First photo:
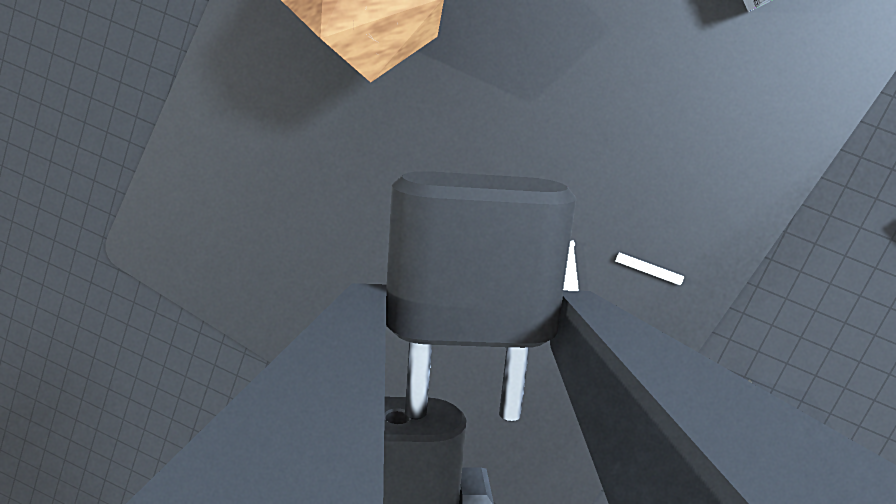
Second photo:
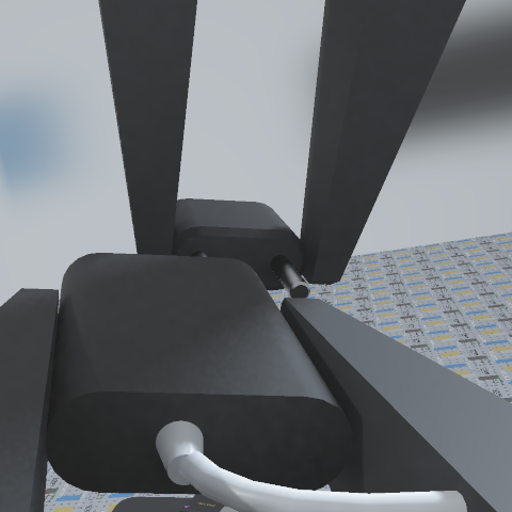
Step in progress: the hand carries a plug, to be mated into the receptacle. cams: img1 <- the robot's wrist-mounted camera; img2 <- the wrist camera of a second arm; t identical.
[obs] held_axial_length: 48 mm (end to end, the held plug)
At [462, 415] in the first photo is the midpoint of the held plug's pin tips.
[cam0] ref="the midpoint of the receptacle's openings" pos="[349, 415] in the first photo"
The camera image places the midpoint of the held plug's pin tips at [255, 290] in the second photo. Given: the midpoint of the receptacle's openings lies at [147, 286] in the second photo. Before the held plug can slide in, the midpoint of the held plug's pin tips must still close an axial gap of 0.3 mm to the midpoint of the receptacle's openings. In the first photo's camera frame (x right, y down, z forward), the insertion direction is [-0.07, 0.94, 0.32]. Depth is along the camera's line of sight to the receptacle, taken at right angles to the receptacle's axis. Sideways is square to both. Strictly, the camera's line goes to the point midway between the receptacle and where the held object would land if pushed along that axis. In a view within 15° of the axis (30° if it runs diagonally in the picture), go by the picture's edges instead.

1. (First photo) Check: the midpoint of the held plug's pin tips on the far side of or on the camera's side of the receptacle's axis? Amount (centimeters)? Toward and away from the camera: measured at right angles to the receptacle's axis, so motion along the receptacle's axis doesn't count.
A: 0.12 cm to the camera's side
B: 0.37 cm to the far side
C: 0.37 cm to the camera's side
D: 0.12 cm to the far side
D
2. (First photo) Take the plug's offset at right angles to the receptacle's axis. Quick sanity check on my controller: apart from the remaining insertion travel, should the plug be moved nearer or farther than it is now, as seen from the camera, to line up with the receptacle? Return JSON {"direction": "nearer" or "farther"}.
{"direction": "nearer"}
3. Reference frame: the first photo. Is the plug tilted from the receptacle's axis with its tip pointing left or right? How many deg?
0°
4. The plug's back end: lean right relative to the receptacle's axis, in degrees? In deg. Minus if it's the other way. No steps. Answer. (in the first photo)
0
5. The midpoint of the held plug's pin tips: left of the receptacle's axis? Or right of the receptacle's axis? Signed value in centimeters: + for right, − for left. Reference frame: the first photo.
2.25
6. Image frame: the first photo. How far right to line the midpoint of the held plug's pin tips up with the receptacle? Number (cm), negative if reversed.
-2.25
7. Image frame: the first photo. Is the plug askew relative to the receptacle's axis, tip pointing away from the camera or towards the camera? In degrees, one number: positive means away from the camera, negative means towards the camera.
0
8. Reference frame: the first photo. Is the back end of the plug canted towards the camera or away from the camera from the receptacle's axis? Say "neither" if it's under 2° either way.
neither
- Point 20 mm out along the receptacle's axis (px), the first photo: [351, 323]
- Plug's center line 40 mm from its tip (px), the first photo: [481, 224]
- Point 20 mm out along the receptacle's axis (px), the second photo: [141, 254]
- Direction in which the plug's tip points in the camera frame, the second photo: [0.05, 0.30, -0.95]
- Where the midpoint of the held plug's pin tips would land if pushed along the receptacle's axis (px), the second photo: [256, 290]
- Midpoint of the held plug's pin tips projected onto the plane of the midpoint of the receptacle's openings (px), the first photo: [462, 416]
